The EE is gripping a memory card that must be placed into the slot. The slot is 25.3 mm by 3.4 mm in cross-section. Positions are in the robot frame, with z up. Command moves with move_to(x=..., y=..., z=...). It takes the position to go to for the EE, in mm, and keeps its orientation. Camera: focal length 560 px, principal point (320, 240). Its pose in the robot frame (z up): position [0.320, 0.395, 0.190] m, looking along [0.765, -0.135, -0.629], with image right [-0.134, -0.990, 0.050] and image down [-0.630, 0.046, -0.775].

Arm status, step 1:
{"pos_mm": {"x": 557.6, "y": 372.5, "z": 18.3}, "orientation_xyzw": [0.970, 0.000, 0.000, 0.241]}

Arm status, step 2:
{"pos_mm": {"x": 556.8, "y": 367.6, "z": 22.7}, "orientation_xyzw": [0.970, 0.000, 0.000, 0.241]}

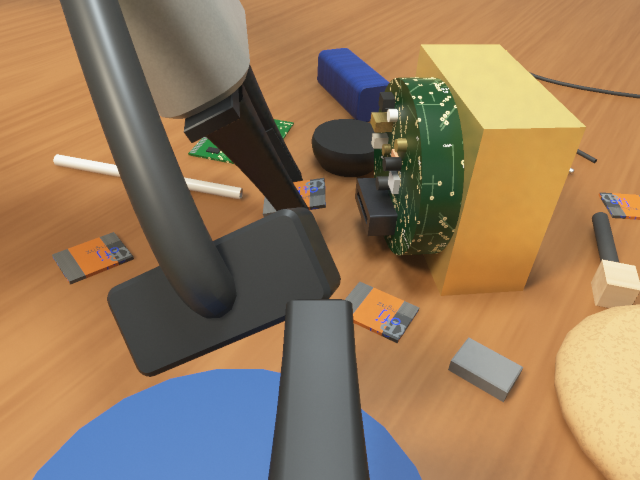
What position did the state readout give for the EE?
{"x": 556.8, "y": 367.6, "z": 22.7}
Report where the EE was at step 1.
{"x": 557.6, "y": 372.5, "z": 18.3}
